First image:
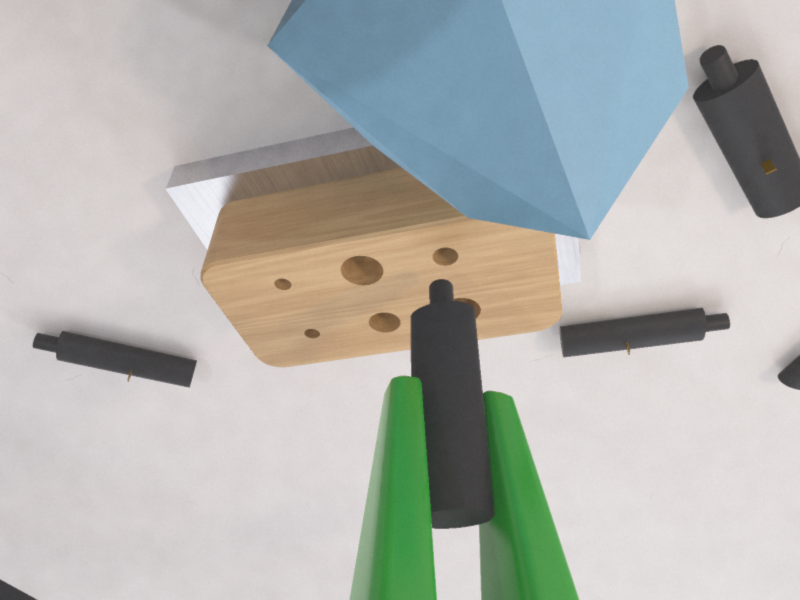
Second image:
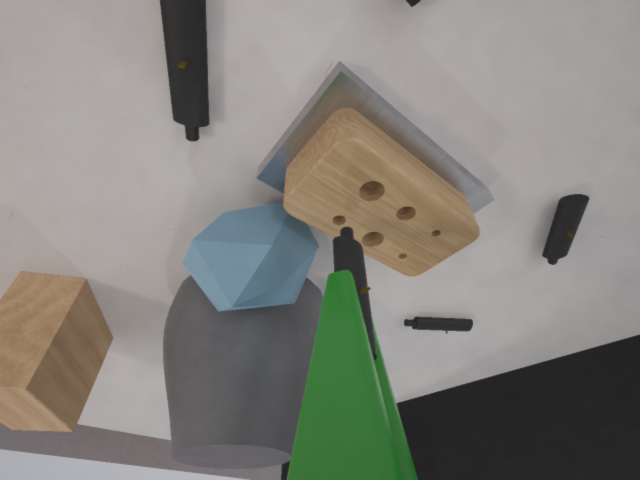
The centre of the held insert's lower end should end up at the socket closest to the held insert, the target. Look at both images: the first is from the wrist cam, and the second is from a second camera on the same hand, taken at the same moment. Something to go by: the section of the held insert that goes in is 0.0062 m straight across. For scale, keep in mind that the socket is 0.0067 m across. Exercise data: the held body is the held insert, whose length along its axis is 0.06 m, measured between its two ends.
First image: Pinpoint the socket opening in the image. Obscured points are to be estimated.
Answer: [445, 256]
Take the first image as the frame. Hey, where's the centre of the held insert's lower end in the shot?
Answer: [441, 286]
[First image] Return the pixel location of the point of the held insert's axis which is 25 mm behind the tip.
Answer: [445, 368]
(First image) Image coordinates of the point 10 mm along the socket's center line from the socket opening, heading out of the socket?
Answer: [446, 285]
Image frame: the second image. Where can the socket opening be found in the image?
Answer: [339, 220]
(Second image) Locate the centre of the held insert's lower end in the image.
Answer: [346, 231]
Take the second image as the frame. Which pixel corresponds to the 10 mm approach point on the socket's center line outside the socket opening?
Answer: [340, 235]
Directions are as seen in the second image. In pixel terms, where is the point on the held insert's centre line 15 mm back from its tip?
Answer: [348, 255]
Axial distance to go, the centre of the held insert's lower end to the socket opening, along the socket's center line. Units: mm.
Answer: 8.0 mm
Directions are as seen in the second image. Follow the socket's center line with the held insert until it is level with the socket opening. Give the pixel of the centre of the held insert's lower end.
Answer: [345, 219]
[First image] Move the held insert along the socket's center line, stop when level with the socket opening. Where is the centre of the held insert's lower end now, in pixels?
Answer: [440, 264]
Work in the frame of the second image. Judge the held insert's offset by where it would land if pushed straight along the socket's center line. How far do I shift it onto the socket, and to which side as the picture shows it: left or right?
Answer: 3.1 mm to the left
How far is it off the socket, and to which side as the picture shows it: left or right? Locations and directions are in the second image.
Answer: 3.1 mm to the right
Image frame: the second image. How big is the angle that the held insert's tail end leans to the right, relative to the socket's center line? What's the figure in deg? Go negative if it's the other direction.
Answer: 0
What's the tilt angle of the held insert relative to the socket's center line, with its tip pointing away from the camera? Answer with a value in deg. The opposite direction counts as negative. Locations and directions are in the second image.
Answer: +1
